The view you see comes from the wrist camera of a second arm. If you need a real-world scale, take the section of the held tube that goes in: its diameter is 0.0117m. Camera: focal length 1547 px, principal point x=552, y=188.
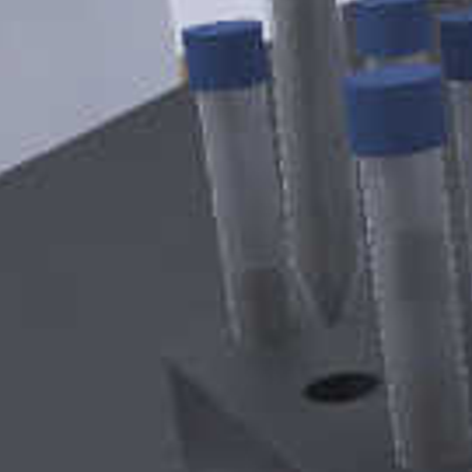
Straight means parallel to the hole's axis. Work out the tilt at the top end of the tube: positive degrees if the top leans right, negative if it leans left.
+3°
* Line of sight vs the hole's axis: 68 degrees
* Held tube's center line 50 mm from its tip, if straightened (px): x=292, y=29
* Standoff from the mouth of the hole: 10.7 mm
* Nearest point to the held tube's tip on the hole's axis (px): x=334, y=327
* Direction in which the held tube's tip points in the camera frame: [0.05, 0.98, 0.21]
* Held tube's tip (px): x=332, y=328
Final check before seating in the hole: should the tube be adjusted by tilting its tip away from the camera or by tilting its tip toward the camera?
It should be adjusted by tilting its tip 3° away from the camera.
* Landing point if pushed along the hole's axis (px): x=341, y=388
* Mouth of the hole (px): x=342, y=387
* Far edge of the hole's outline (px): x=340, y=373
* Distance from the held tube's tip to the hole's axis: 0.3 mm
